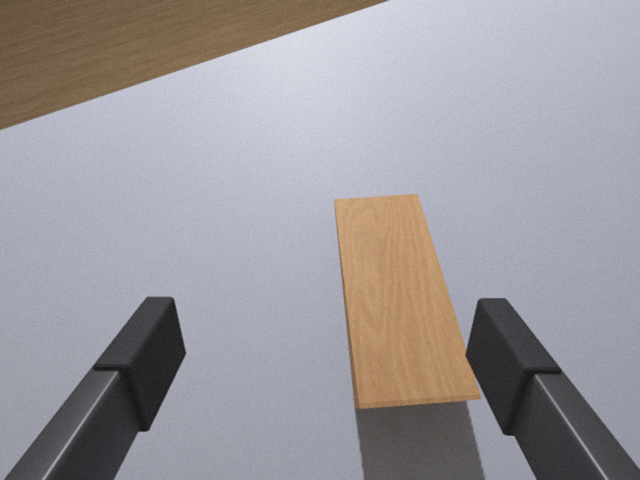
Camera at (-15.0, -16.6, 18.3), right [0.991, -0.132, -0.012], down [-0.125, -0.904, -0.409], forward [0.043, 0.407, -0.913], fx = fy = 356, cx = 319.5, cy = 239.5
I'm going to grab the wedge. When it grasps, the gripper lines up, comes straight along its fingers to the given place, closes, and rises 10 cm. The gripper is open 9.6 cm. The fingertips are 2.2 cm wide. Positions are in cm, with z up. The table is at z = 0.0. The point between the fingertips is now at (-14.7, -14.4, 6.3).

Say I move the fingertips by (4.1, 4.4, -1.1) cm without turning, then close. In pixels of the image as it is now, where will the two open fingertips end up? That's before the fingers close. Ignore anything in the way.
(292, 211) and (524, 212)

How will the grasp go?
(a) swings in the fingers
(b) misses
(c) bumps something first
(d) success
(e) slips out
b
